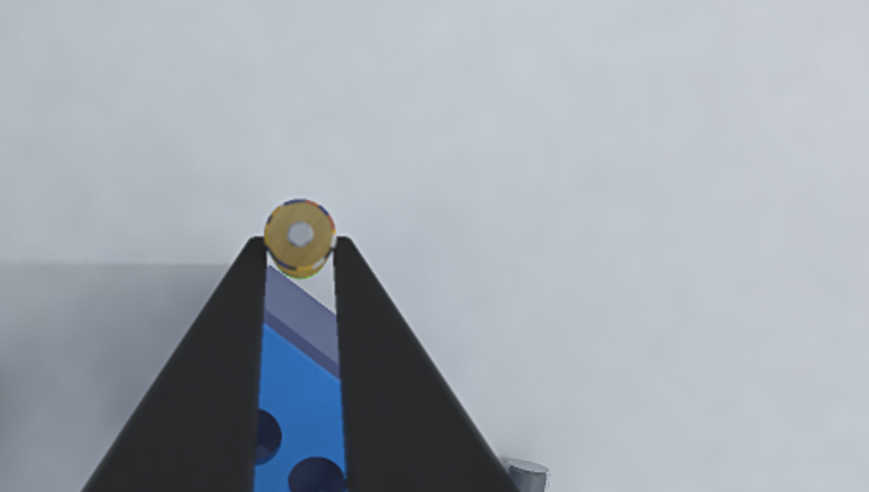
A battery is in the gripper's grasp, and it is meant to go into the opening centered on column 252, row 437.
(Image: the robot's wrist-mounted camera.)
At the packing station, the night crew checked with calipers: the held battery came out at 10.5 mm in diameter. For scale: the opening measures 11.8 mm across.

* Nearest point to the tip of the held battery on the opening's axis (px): (250, 446)
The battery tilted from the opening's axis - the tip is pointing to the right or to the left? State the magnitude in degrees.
1° left
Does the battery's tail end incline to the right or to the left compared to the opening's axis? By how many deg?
1° right
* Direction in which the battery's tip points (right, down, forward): [0.00, 0.07, 1.00]
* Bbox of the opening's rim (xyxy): [222, 407, 282, 466]
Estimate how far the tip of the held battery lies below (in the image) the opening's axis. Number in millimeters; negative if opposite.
-37.3
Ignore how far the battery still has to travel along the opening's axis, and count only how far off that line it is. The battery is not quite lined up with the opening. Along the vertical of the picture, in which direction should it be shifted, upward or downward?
Downward
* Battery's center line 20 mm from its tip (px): (300, 245)
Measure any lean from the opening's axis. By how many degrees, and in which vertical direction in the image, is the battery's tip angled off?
7° down
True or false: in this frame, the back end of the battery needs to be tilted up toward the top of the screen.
False
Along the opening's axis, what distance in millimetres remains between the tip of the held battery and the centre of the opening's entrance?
Can't tell exactly from nearly end-on: roughly 2 to 23 mm. A look from the side would help.
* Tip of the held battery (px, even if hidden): (300, 251)
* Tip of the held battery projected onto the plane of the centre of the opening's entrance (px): (300, 249)
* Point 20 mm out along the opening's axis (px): (245, 465)
